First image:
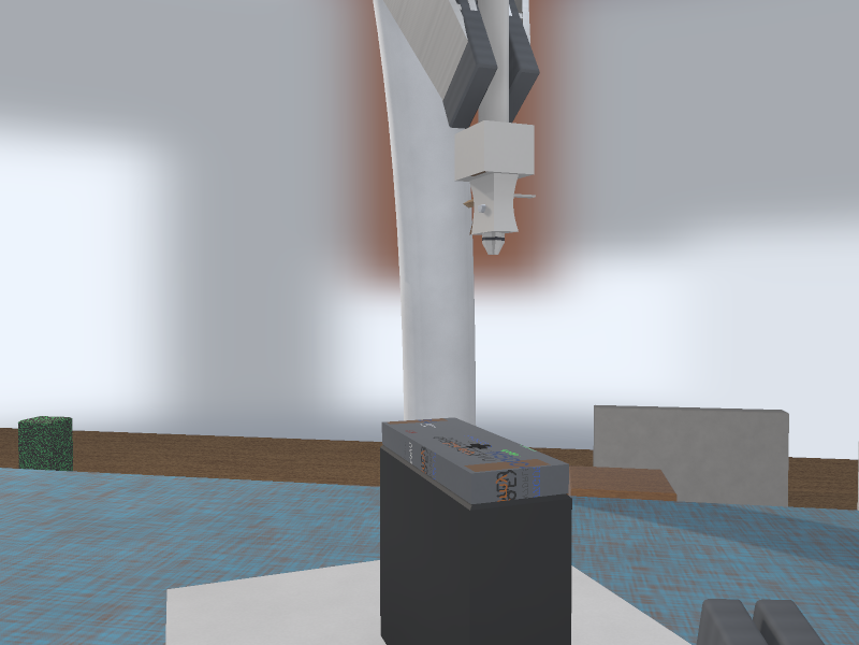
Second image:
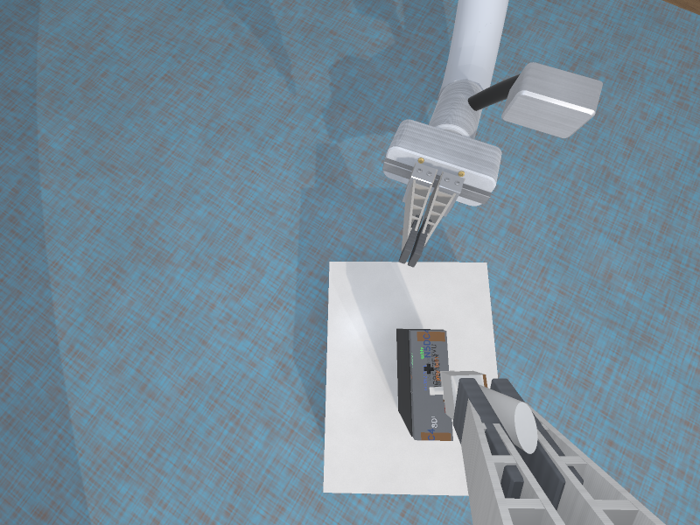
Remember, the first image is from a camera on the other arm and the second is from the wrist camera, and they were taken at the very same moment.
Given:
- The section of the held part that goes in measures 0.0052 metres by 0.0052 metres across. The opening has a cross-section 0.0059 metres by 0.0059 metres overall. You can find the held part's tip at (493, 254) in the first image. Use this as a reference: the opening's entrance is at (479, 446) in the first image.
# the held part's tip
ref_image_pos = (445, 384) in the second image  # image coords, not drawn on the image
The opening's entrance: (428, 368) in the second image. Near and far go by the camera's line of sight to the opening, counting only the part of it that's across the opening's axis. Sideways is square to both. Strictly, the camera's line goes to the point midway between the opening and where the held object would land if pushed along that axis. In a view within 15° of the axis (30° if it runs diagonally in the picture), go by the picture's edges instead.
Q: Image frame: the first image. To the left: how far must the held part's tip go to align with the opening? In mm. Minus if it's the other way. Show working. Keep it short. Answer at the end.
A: Tip at (493, 254), opening at (479, 446)
Gap along the axis ≈ 45.3 mm
Pushed straight in, it lands at (492, 444)
Its miss has a component of 13.9 px to the right
Scale that way ≈ 4.22 px/mm
Offset = 13.9 / 4.22 = 3.3 mm
So: 3.3
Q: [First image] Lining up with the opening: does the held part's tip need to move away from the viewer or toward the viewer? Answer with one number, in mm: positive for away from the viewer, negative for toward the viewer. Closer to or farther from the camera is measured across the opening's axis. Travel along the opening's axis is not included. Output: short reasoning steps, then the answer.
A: The first image: tip at (493, 254), opening at (479, 446)
The second image: tip at (445, 384), opening at (428, 368)
Let g be the gap along the axis, d the offset away from the first image's camera, and s the offset to the right in the first image
s ≈ 3.3 mm
In the first image it looks 44.7 mm out along the axis: 0.98 g + 0.21 d = 44.7
In the second image it looks 2.3 mm across the axis (down is positive): 1.0 d + 0.06 s = 2.3
Solving: g = 45.2 mm, d = 2.1 mm
So: -2.1
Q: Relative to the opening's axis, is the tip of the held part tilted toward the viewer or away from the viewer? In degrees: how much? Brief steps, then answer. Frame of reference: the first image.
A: If it were straight, the held part would be seen about 94° from end-on
It's seen about 92° from end-on
Its rear end leans 94 - 92 = 2° toward the viewer, so its tip points away from the viewer
So: Away, 2 degrees
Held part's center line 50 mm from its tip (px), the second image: (500, 413)
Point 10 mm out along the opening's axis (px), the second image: (433, 371)
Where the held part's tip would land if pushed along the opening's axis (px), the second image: (422, 369)
